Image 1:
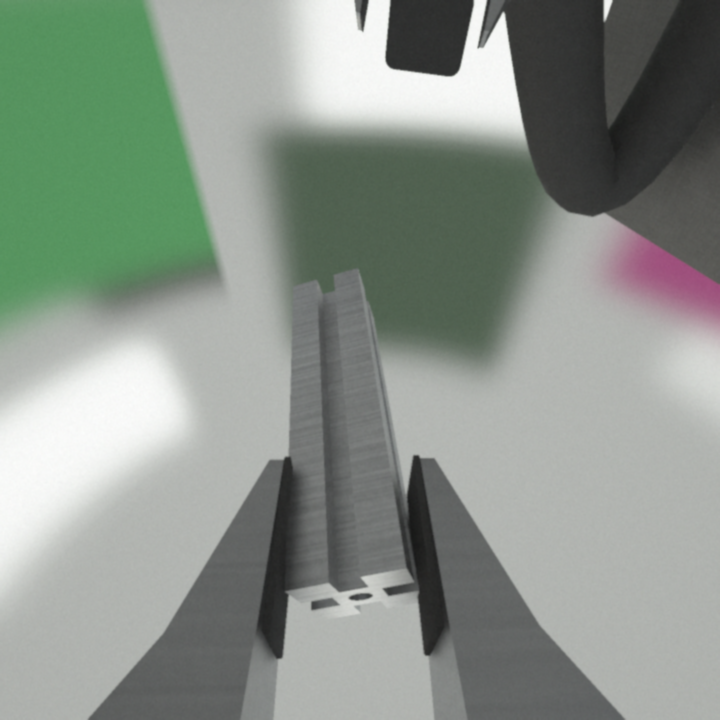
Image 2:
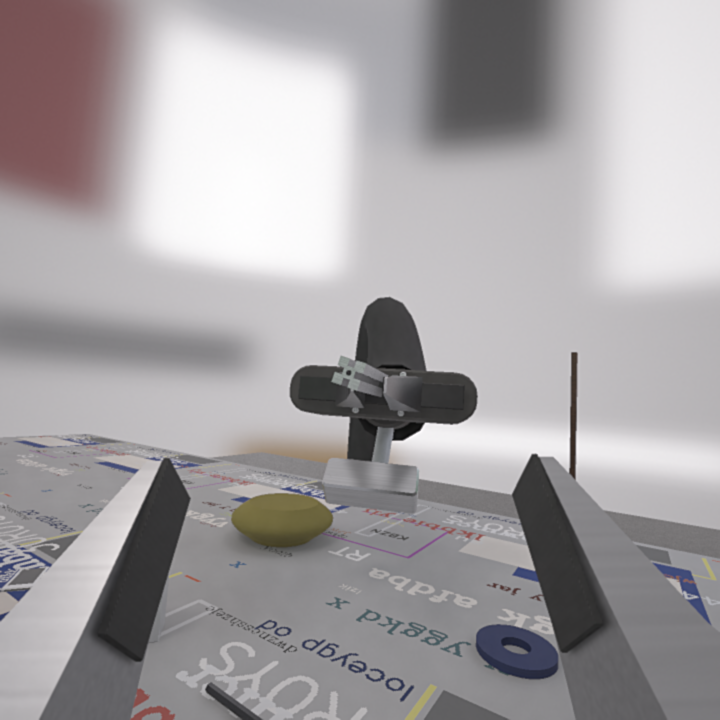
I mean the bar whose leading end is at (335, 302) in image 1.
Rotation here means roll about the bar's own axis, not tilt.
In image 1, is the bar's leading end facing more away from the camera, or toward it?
away
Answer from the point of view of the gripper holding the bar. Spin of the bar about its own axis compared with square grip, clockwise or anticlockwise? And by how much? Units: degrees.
15° anticlockwise
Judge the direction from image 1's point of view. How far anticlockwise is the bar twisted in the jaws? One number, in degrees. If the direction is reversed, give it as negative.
15
